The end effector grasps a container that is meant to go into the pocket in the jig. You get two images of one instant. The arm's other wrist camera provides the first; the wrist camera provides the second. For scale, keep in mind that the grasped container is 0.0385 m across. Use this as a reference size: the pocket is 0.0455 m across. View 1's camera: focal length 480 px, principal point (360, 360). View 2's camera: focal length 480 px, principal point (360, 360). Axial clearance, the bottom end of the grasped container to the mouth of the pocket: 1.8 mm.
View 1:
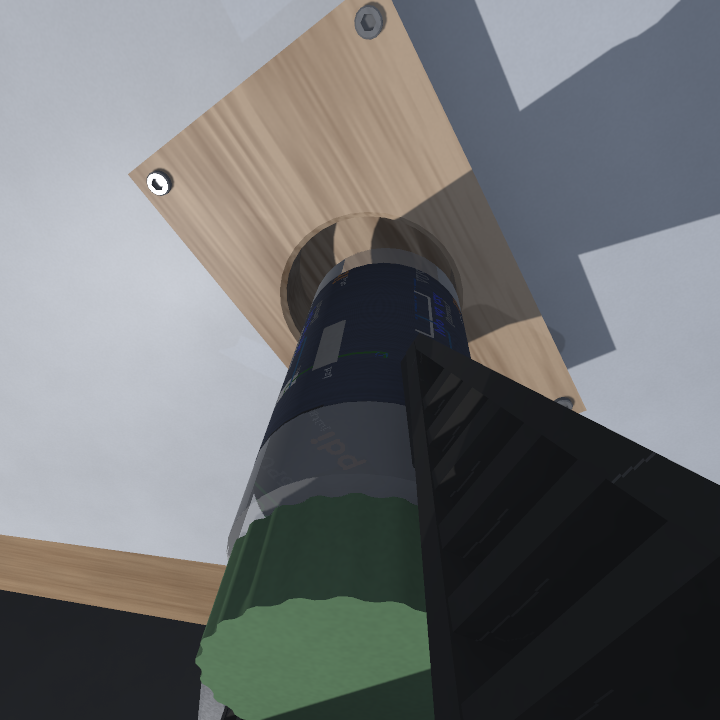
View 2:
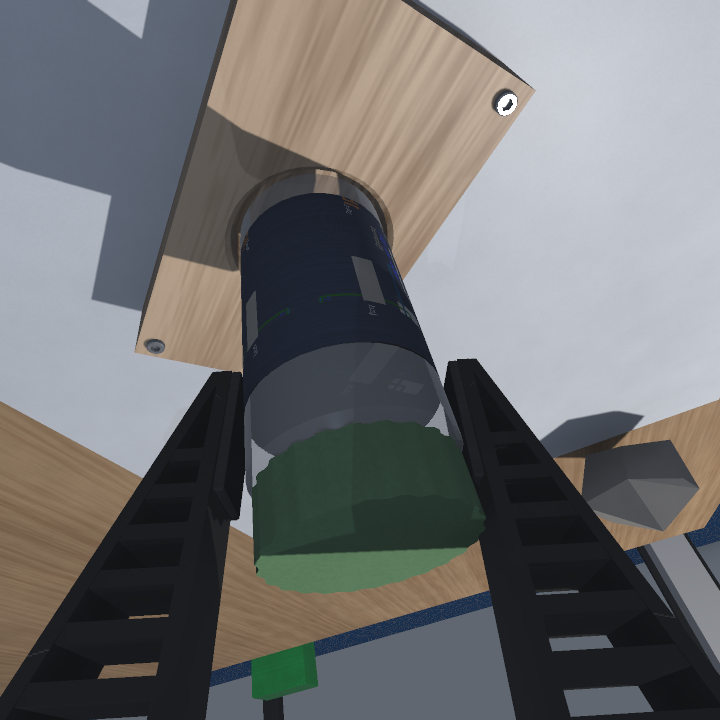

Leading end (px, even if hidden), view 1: (385, 315)
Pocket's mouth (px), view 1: (370, 303)
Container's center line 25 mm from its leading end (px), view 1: (382, 368)
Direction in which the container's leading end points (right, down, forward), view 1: [0.08, -0.55, 0.83]
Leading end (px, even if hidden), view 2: (311, 236)
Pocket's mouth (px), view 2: (311, 248)
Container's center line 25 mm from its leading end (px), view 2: (322, 294)
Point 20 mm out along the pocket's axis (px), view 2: (320, 292)
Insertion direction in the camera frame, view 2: [-0.18, -0.73, 0.66]
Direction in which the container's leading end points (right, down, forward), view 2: [-0.18, -0.73, 0.66]
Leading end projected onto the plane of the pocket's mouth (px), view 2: (310, 233)
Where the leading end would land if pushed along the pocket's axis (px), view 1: (386, 312)
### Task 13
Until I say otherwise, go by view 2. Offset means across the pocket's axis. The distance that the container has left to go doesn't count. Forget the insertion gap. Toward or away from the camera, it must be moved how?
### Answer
Away from the camera
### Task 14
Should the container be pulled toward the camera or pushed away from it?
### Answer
pushed
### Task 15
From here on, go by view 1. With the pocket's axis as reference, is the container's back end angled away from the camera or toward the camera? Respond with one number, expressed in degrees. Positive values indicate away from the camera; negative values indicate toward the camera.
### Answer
0.0
